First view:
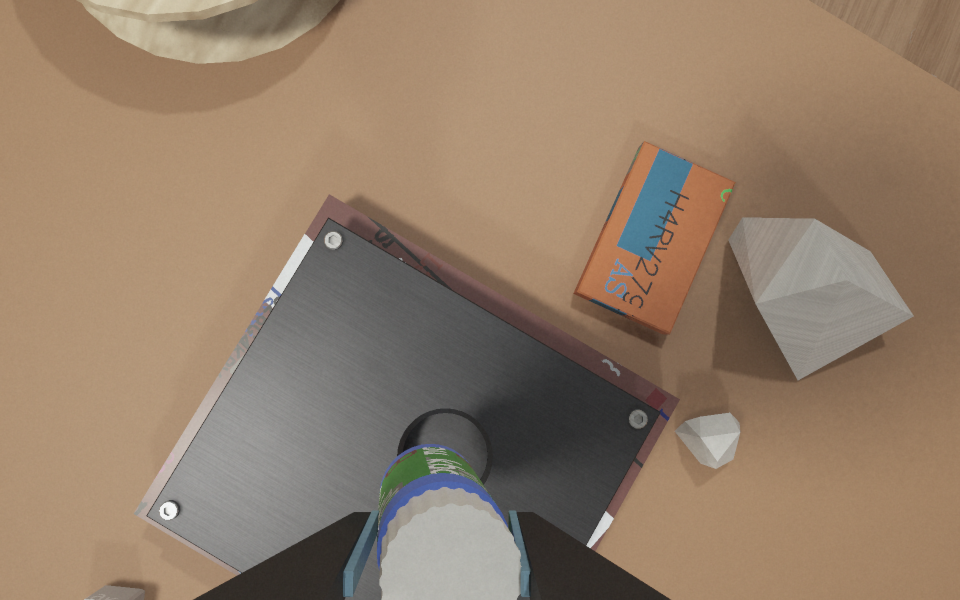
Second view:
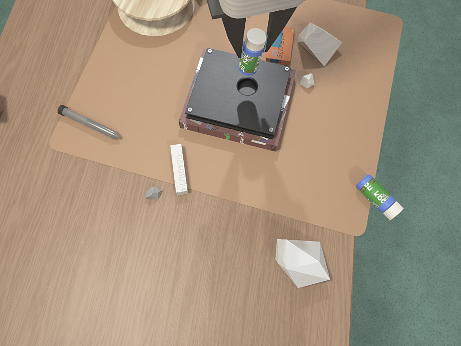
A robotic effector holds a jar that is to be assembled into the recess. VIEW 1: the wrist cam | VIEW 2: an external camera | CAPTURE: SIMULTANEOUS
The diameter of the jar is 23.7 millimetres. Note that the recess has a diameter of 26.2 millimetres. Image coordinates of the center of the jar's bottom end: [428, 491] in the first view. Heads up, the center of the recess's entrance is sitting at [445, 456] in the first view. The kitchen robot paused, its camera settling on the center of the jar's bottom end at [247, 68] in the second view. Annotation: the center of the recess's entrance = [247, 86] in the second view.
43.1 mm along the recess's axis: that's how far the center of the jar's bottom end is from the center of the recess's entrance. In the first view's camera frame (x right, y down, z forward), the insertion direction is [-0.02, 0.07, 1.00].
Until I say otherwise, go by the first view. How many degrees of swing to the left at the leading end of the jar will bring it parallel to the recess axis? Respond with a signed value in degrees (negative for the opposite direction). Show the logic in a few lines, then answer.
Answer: Leading end at [428, 491]
50 mm back along its center line: [446, 557]
If it were straight, that would be at [412, 555]
The difference has a component of 34.0 px to the right
At about 5.91 px/mm, that's 34.0 / 5.91 = 5.8 mm
Its tail end leans asin(5.8 / 50) = 7° that way, so its leading end points to the left
Answer: -7
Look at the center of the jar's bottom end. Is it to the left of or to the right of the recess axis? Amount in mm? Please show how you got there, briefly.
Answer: Leading end at [428, 491], recess at [445, 456]
Gap along the axis ≈ 43.1 mm
Pushed straight in, it lands at [436, 461]
Its miss has a component of 8.5 px to the left
Scale that way ≈ 3.27 px/mm
Offset = 8.5 / 3.27 = 2.6 mm
Answer: left, 2.6 mm
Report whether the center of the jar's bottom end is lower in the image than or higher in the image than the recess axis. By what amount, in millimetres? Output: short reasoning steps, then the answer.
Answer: Leading end at [428, 491], recess at [445, 456]
Gap along the axis ≈ 43.1 mm
Pushed straight in, it lands at [436, 461]
Its miss has a component of 4.8 px toward the bottom of the picture
Scale that way ≈ 3.31 px/mm
Offset = 4.8 / 3.31 = 1.5 mm
Answer: lower, 1.5 mm
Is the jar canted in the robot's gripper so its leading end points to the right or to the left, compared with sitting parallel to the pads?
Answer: left
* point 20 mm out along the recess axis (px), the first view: [442, 468]
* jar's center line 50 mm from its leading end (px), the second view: [254, 42]
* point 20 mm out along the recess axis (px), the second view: [248, 77]
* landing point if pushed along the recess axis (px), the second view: [245, 87]
